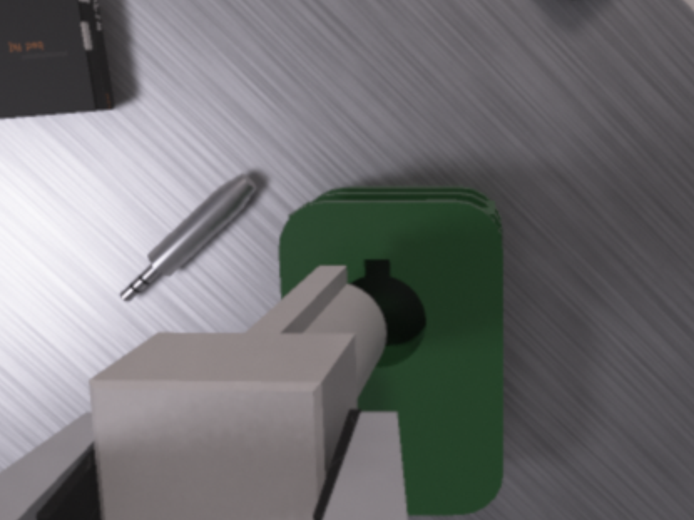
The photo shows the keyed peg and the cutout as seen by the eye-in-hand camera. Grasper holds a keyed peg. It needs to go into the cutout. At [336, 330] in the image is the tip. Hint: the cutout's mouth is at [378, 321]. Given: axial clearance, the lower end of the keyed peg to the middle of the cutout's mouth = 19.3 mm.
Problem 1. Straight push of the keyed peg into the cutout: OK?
No. Swing the keyed peg's rear end 2° right, pivoting on its tip. Move the keyed peg 7.5 mm right and 2.2 mm toward the bottom of the picture. Then slide it straight in.
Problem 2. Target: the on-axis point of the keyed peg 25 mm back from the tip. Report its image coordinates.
[314, 359]
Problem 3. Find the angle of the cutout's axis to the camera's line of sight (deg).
14°
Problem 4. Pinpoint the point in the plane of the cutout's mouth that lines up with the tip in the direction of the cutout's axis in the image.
[347, 312]
